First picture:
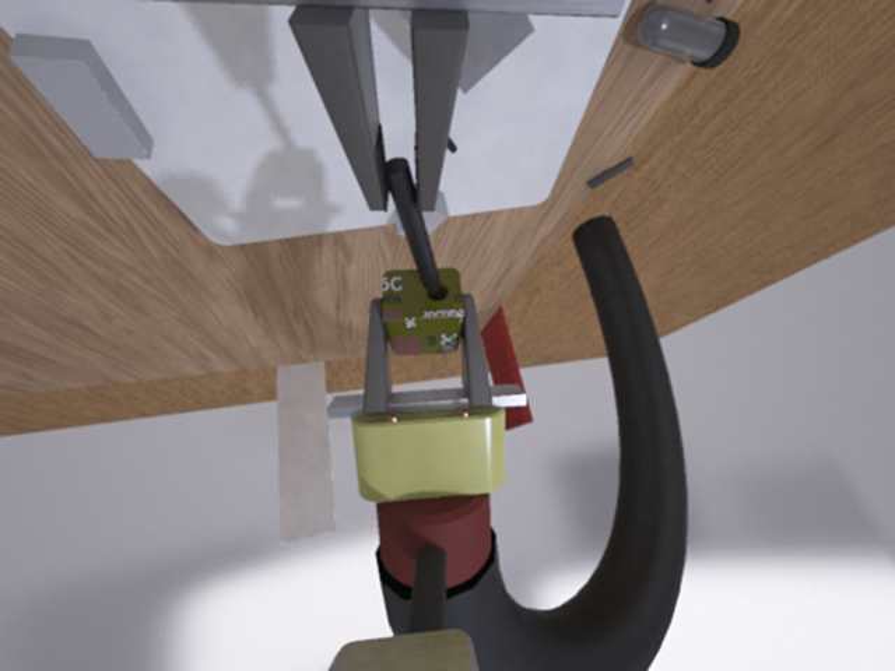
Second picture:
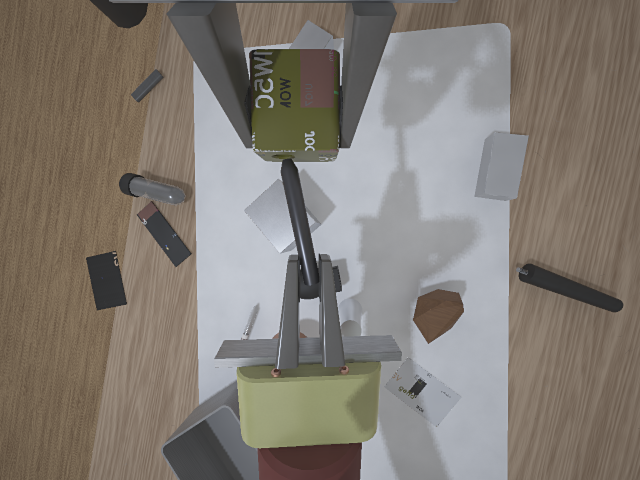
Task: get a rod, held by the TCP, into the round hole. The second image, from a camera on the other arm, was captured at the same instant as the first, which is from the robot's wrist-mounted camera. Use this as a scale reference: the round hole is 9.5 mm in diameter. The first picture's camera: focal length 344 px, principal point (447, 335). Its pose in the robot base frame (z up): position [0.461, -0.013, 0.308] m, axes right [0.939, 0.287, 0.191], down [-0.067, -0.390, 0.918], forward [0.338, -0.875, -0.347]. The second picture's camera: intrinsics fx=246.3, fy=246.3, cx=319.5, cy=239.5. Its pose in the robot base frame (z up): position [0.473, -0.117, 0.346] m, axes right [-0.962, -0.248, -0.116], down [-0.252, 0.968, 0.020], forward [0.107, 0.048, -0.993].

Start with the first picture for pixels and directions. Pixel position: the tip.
(433, 289)

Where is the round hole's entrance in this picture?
(436, 291)

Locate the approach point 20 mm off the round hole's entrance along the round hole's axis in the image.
(437, 262)

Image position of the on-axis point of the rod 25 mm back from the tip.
(421, 250)

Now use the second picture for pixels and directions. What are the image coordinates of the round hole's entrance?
(283, 156)

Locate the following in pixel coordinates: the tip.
(286, 159)

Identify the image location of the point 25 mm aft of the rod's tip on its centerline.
(297, 212)

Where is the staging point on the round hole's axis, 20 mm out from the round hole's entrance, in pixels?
(284, 200)

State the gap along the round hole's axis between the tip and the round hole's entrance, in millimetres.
1 mm

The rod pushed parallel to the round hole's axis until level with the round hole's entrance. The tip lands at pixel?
(286, 156)

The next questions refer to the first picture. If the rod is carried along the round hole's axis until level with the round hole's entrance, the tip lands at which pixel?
(433, 291)

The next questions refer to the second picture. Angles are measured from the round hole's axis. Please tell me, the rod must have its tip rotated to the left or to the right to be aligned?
To the right.

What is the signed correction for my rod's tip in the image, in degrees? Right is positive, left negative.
11°

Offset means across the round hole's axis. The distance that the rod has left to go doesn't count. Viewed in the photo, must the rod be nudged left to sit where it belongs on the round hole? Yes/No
Yes

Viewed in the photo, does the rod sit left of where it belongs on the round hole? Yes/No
No

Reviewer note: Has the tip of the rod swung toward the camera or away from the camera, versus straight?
The tip has swung 2° toward the camera.

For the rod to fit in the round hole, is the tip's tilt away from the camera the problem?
No
